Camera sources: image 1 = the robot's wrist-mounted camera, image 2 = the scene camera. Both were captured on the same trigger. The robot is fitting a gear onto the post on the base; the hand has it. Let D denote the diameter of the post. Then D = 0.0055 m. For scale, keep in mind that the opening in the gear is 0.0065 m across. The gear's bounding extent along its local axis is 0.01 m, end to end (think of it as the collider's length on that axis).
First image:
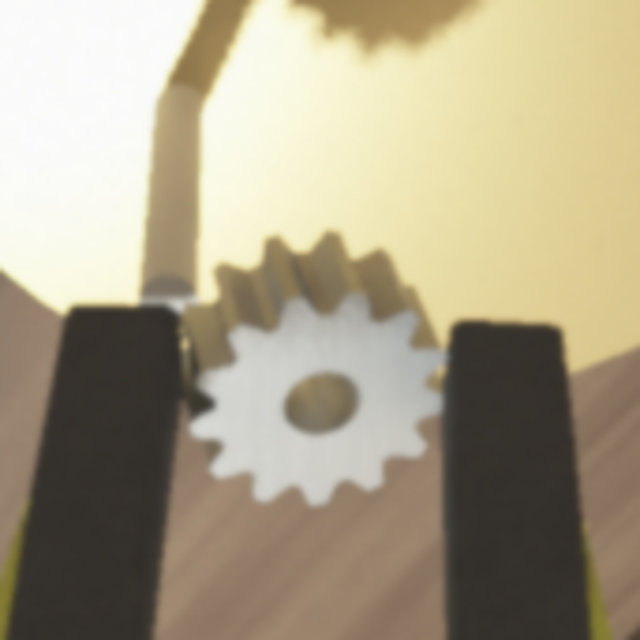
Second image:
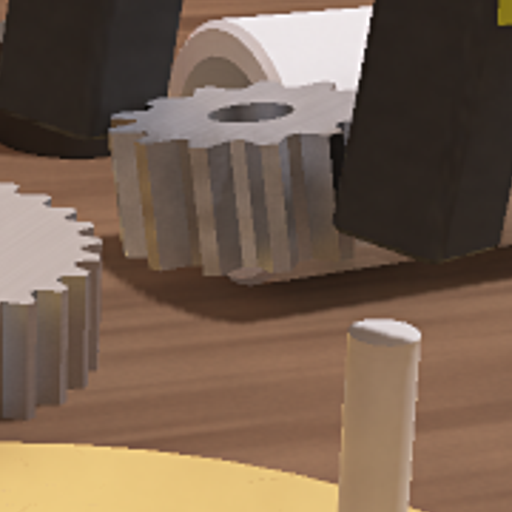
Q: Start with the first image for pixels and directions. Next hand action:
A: Tilt the gear's rear end 9 deg to the left, pivoting on its leading end. Shift the gear 11.3 mm to the left. Then push it straight on.
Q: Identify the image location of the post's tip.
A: [168, 300]
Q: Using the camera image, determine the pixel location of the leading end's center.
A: [299, 336]
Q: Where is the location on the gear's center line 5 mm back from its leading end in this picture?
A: [310, 370]
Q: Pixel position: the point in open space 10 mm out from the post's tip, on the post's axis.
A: [164, 370]
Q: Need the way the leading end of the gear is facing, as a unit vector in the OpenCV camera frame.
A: [-0.20, -0.67, 0.71]
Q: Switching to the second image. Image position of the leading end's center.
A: [264, 234]
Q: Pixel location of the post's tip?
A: [384, 332]
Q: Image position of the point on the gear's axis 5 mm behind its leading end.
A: [257, 171]
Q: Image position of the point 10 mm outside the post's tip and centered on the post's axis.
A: [392, 208]
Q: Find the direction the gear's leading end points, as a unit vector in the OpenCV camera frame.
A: [0.04, 0.94, 0.35]
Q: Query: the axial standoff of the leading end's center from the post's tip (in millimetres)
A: 5.1
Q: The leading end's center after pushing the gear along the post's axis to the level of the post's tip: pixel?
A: [261, 296]
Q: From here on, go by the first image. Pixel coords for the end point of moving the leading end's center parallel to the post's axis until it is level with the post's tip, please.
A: [297, 301]
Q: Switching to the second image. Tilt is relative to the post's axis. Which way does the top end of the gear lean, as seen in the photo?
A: Left
